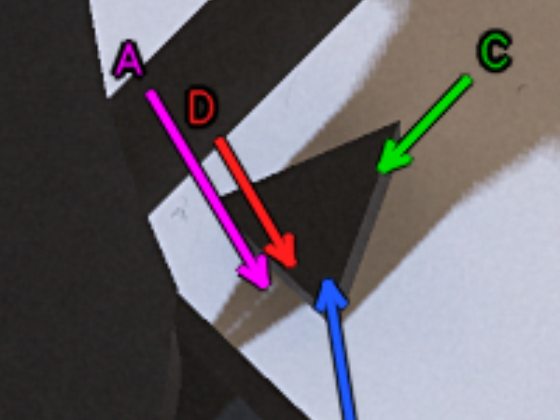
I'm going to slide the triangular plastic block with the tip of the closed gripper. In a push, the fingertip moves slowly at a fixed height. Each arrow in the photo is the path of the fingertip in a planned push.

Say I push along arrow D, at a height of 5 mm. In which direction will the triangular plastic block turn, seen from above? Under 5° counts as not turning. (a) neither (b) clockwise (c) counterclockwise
c
